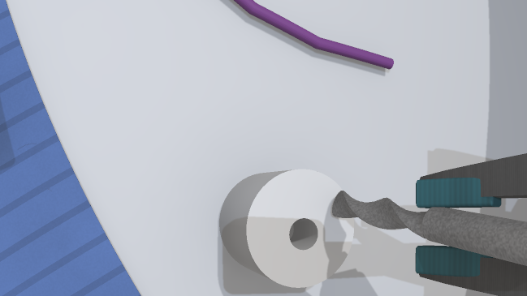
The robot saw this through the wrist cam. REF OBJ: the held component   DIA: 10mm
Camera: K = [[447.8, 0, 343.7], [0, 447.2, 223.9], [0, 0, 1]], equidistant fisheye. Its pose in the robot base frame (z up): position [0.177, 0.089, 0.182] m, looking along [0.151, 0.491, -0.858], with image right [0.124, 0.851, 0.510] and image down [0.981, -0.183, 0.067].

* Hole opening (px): (303, 234)
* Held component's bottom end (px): (338, 203)
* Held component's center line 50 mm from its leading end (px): (437, 224)
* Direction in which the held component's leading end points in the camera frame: [-0.56, -0.15, 0.82]
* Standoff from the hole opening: 4 mm
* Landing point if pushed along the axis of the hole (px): (332, 203)
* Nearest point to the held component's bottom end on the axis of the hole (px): (309, 235)
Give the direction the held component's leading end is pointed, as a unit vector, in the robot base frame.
[-0.10, -0.05, -0.99]
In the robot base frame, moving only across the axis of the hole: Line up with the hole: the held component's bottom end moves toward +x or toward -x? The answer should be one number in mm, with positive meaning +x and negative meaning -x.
+9
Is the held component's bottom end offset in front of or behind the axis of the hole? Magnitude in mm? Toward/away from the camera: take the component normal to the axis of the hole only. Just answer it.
Behind, 10 mm
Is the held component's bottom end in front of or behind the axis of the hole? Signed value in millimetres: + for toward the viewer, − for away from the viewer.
-10
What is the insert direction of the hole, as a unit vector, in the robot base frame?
[0.00, 0.00, -1.00]
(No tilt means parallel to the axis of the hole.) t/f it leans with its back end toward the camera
false
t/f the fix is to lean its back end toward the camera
true
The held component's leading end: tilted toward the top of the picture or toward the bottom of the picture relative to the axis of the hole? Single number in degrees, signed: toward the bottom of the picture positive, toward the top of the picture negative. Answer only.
-5
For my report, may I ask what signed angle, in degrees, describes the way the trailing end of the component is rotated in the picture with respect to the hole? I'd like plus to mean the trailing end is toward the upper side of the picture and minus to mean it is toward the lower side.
-5°
